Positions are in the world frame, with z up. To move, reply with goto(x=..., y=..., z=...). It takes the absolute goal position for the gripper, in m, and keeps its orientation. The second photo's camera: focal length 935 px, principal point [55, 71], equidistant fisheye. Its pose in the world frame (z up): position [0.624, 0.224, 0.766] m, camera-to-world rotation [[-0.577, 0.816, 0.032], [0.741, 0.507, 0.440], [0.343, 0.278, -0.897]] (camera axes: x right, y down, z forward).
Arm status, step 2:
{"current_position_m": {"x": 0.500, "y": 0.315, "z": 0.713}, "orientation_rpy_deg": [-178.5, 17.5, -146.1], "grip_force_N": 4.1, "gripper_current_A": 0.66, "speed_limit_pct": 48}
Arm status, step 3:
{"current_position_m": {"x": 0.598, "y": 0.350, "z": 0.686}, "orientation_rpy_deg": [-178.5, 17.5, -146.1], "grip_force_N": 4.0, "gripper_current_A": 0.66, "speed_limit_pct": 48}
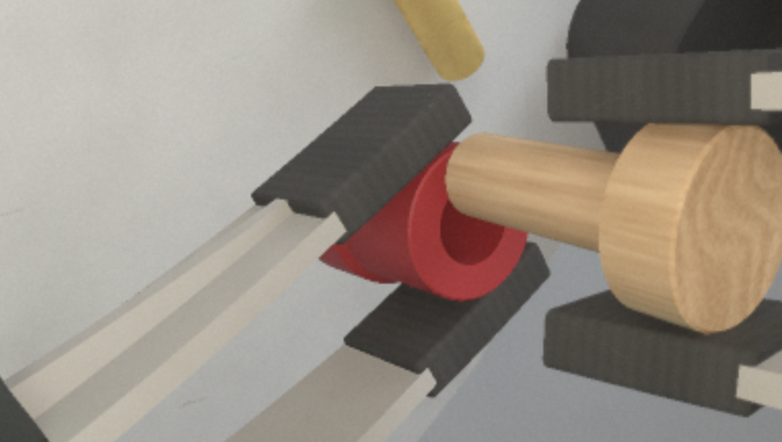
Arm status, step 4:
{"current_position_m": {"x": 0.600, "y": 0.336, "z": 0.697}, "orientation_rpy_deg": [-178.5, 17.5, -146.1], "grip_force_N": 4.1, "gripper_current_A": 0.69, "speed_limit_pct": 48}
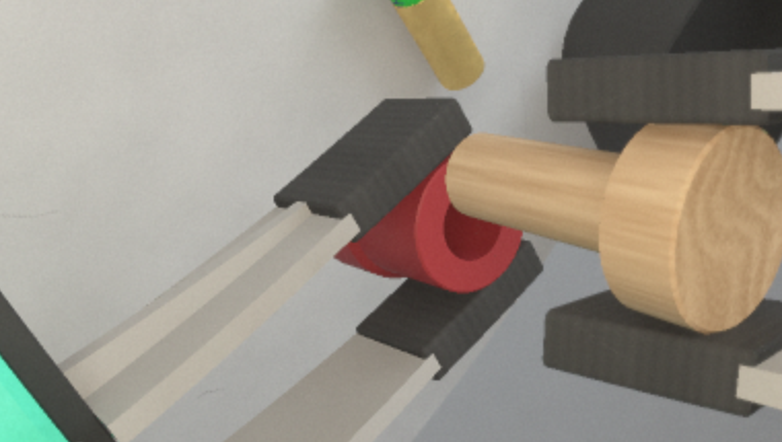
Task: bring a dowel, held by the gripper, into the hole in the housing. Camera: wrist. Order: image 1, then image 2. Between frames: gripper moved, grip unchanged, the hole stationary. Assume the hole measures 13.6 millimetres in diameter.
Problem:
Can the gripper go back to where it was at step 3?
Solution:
goto(x=0.598, y=0.350, z=0.686)

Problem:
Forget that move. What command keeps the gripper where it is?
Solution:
goto(x=0.600, y=0.336, z=0.697)
